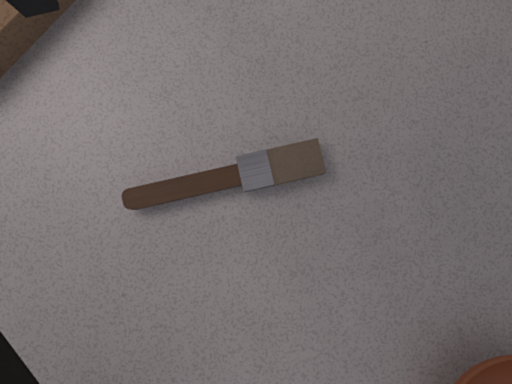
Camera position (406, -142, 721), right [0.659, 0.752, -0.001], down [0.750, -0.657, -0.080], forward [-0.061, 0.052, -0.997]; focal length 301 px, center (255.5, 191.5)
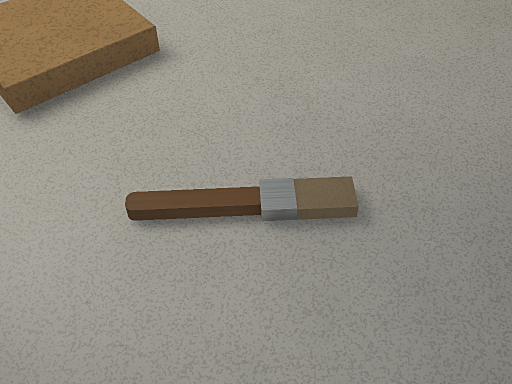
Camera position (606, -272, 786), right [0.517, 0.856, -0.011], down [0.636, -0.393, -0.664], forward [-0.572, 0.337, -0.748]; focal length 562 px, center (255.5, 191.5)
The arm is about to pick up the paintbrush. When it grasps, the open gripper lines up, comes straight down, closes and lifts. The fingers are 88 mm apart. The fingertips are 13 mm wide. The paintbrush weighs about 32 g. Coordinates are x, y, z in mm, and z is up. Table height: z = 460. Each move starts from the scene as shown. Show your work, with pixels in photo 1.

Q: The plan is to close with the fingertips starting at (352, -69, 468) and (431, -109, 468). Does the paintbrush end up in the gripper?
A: Open fingertips: (278, 113) and (305, 212)
Their height above the table: 8 mm
Way in: clear.
The fingers overlap it by 4 mm from their tips.
Width at the pads: 30 mm
Once gripped, the pads press on it head-on.
Weight: about 32 g
Center of mass: (234, 176), 50 mm horizontally from the middle of where it's gripped
The pads can hold that.
Answer: Yes.

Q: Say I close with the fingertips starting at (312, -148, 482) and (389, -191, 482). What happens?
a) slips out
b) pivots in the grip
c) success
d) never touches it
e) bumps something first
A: Open fingertips: (173, 133) and (195, 240)
Their height above the table: 22 mm
Way in: clear.
Between the pads: nothing. They close 10 mm short of it.
Answer: d

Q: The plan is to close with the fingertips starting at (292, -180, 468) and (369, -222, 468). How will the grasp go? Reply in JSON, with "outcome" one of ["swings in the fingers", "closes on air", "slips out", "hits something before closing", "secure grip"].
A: Open fingertips: (135, 144) and (154, 245)
Their height above the table: 8 mm
Way in: clear.
The fingers overlap it by 4 mm from their tips.
Width at the pads: 17 mm
Once gripped, the pads press on it head-on.
Weight: about 32 g
Center of mass: (234, 176), 77 mm horizontally from the middle of where it's gripped
The pads can hold that.
Answer: {"outcome": "secure grip"}

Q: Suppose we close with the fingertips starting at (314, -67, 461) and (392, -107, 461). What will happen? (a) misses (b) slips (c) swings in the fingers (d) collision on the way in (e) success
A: Open fingertips: (250, 82) and (275, 177)
Their height above the table: 1 mm
Way in: a finger hits the paintbrush at (272, 177).
Answer: d

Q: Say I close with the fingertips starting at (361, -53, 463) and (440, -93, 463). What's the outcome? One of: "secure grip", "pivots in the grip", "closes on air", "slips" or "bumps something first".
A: Open fingertips: (299, 110) and (325, 207)
Their height above the table: 3 mm
Way in: clear.
The fingers overlap it by 9 mm from their tips.
Width at the pads: 30 mm
Once gripped, the pads press on it head-on.
Weight: about 32 g
Center of mass: (234, 176), 69 mm horizontally from the middle of where it's gripped
The pads can hold that.
Answer: secure grip

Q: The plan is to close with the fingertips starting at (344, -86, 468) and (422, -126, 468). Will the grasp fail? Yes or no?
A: Open fingertips: (257, 118) and (283, 217)
Their height above the table: 8 mm
Way in: clear.
The fingers overlap it by 5 mm from their tips.
Width at the pads: 30 mm
Once gripped, the pads press on it head-on.
Weight: about 32 g
Center of mass: (234, 176), 31 mm horizontally from the middle of where it's gripped
The pads can hold that.
Answer: No
